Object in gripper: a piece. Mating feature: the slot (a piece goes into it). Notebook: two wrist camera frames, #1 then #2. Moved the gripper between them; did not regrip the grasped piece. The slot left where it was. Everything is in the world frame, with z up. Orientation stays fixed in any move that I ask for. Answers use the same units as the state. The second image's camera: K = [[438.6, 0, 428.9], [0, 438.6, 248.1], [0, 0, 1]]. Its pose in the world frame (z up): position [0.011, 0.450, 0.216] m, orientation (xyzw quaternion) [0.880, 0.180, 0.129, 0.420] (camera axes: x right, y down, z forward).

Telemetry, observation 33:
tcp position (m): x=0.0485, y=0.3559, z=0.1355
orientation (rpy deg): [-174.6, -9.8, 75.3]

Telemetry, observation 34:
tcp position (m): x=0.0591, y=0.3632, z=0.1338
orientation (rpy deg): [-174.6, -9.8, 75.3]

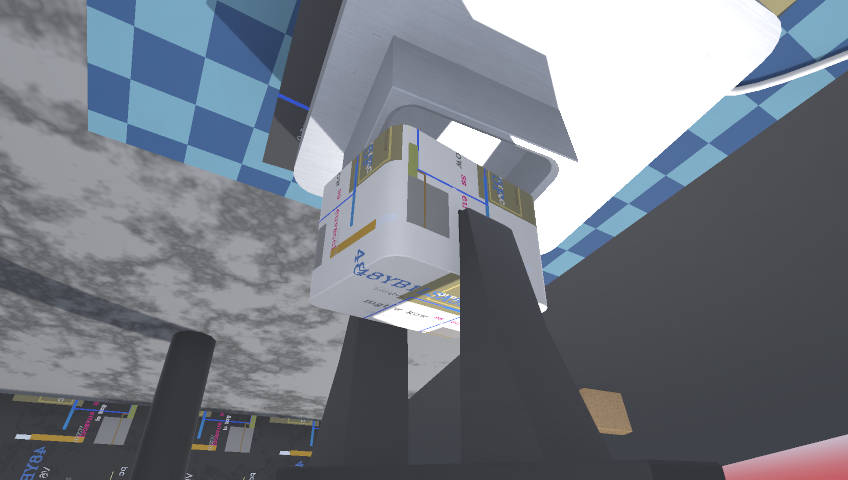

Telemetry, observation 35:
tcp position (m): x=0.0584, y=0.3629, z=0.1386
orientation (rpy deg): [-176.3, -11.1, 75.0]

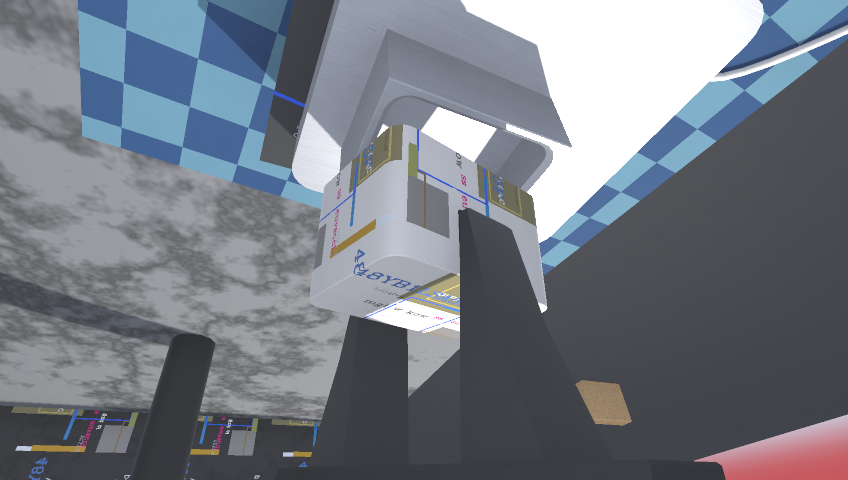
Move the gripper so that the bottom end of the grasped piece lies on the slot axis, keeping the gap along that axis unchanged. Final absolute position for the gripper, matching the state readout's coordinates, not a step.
x=0.0689, y=0.3601, z=0.1386

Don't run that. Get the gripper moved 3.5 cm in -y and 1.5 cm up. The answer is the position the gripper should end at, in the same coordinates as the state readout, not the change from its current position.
x=0.0584, y=0.3279, z=0.1536

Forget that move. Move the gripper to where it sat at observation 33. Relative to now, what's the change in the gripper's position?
x=-0.0099, y=-0.0070, z=-0.0031
